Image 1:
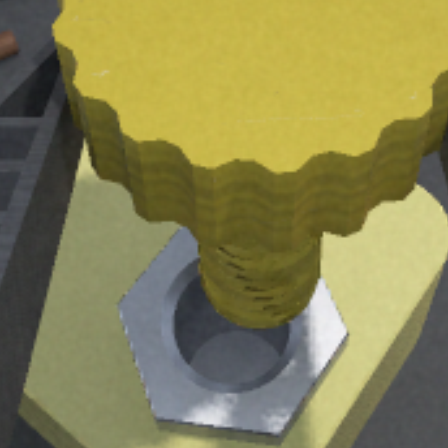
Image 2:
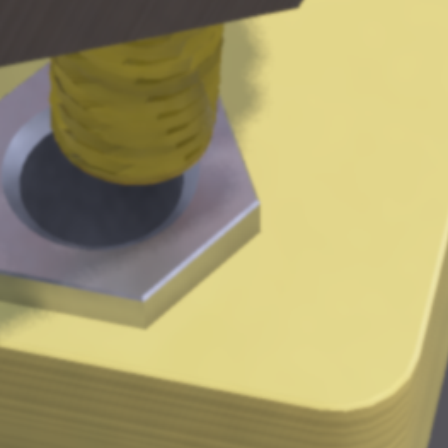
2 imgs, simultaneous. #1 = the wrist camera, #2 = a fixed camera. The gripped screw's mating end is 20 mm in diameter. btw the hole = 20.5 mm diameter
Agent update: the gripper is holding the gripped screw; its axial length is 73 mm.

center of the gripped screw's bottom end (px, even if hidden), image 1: (259, 272)
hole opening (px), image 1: (231, 318)
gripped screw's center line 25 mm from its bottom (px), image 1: (259, 196)
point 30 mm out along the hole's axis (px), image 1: (226, 251)
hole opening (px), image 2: (100, 170)
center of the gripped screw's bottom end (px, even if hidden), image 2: (132, 125)
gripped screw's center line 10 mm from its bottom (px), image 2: (135, 68)
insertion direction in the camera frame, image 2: [-0.03, 0.56, 0.83]
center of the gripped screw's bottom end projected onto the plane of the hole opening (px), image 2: (138, 191)
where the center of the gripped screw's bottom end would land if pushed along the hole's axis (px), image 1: (259, 300)

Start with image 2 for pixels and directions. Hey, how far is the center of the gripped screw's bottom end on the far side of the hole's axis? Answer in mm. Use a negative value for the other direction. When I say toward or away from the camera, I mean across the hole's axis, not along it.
-4

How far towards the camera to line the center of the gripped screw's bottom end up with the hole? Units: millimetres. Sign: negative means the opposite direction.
-4

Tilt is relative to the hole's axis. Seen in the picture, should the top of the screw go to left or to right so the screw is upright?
left

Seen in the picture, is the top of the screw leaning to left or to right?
right

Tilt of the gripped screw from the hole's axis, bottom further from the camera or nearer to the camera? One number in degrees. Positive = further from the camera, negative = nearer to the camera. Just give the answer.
-1

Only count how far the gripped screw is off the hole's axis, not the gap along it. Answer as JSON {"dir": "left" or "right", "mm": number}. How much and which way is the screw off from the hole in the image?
{"dir": "right", "mm": 4}

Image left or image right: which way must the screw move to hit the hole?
Image left
